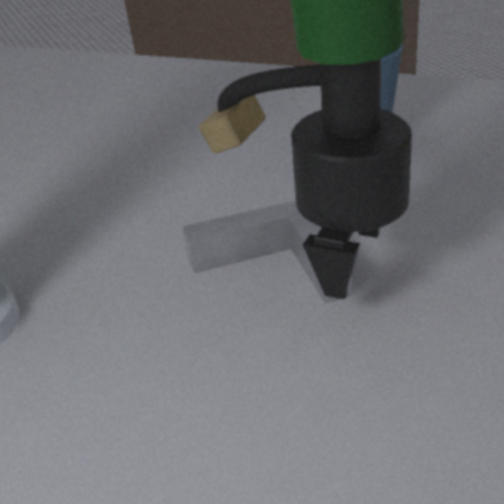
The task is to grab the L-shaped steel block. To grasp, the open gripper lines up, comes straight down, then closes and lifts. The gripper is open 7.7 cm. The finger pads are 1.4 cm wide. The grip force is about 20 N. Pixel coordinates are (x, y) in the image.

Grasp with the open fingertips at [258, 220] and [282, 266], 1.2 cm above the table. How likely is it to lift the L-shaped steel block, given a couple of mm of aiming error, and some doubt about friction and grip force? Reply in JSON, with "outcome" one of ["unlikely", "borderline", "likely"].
{"outcome": "likely"}
